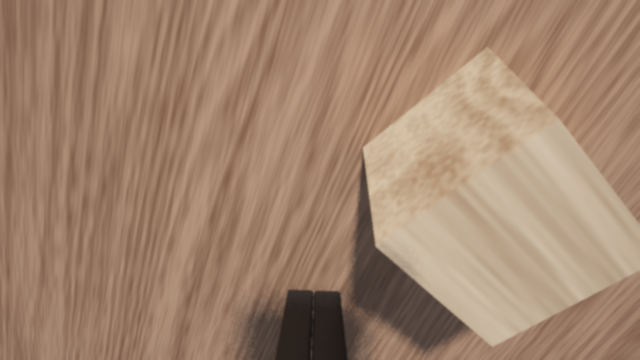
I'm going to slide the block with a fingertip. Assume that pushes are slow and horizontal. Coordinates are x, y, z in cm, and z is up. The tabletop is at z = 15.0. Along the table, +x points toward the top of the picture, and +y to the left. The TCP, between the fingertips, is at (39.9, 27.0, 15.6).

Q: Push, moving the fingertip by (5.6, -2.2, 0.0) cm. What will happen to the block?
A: It slides, and turns clockwise by about 50° (seen from above).
